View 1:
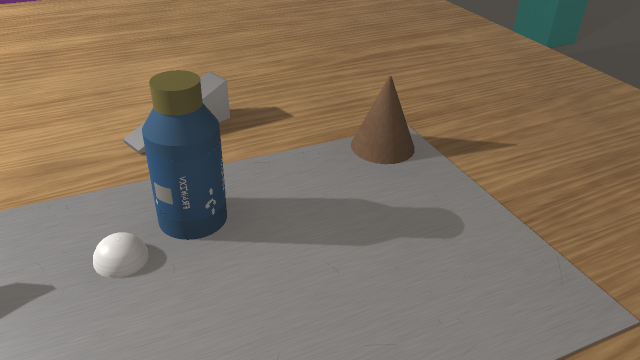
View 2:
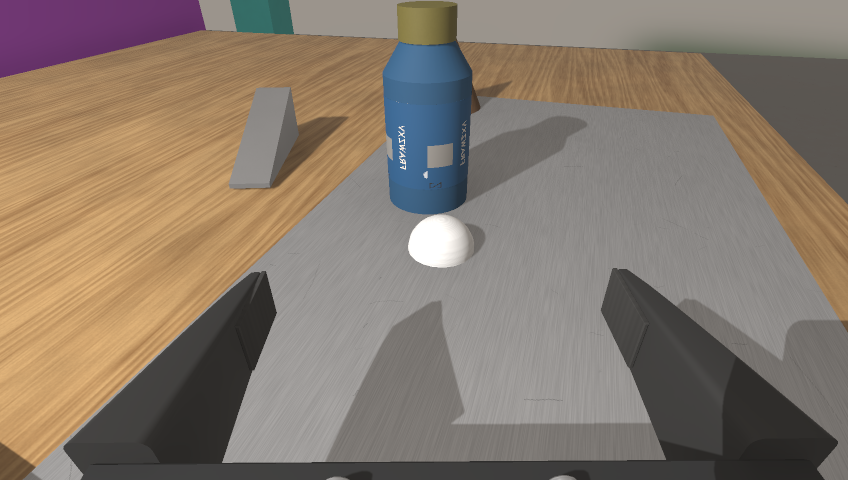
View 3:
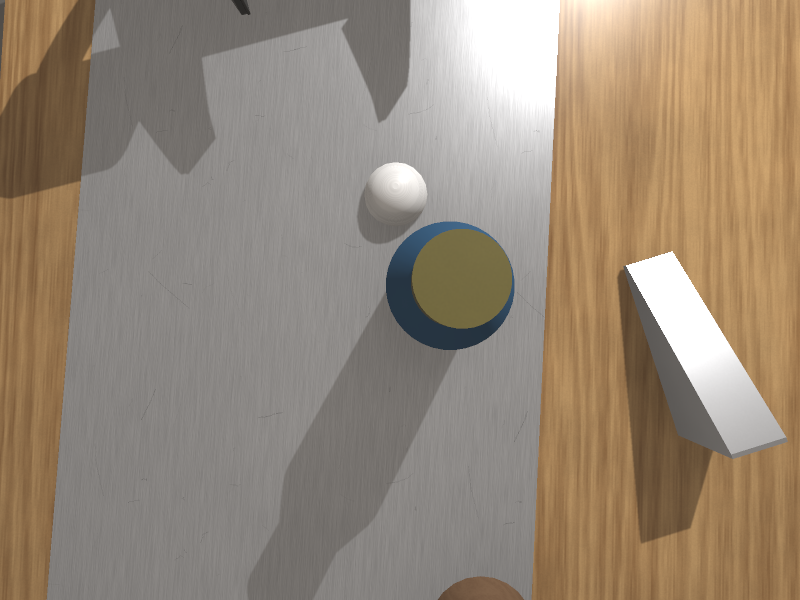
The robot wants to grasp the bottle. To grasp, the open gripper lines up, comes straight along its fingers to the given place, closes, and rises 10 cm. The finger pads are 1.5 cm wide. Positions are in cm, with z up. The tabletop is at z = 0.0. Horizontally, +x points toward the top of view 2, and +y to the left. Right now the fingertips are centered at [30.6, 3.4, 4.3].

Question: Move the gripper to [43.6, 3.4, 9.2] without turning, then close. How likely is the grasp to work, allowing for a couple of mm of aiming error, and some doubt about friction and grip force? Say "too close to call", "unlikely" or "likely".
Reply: too close to call
